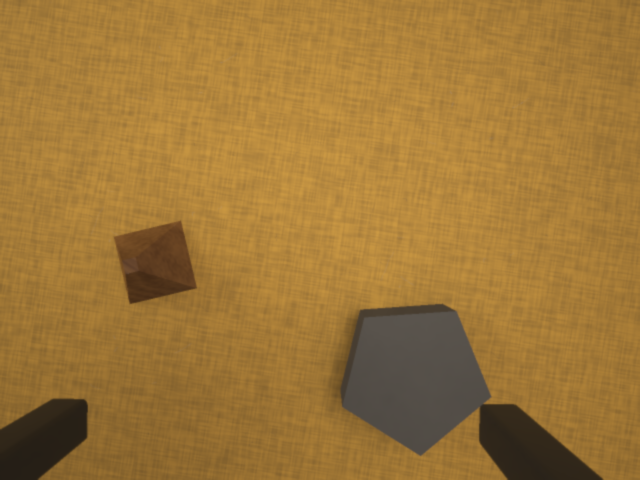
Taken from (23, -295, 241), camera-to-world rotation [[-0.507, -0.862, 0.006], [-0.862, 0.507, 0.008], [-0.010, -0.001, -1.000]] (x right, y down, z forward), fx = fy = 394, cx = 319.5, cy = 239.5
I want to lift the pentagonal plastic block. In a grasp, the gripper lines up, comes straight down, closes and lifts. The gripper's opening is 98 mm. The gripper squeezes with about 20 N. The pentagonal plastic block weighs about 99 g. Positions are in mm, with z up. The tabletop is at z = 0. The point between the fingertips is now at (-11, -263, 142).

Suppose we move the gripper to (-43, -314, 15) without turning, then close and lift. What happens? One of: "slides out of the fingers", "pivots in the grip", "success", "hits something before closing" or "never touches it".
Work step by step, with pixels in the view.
Open fingertips: (325, 322) and (497, 324)
Their height above the table: 15 mm
Way in: clear.
The fingers overlap it by 10 mm from their tips.
Width at the pads: 57 mm
Once gripped, the pads press on it about 20° from head-on.
Weight: about 99 g
Center of mass: (409, 370), 27 mm horizontally from the middle of where it's gripped
The pads can hold that.
Answer: success
